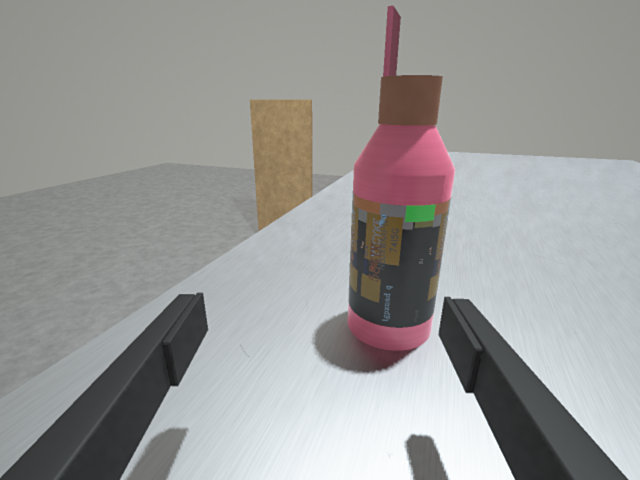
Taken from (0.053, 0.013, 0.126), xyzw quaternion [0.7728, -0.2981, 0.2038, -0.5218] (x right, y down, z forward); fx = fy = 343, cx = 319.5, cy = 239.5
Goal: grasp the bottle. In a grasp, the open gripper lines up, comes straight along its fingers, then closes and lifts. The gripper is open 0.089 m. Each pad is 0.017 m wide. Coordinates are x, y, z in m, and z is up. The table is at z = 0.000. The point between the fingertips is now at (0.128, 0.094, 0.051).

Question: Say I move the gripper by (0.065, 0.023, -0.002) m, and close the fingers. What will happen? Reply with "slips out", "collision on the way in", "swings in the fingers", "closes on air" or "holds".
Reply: holds

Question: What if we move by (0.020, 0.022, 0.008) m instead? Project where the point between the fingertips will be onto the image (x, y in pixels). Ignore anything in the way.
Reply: (322, 260)

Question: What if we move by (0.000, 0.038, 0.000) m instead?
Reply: (265, 277)

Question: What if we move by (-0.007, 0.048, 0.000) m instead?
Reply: (240, 275)

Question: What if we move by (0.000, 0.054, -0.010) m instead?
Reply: (248, 283)

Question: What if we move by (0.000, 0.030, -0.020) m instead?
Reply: (278, 323)

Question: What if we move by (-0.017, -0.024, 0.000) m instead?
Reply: (336, 369)

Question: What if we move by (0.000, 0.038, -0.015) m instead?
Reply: (268, 305)

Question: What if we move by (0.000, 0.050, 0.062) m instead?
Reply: (241, 134)
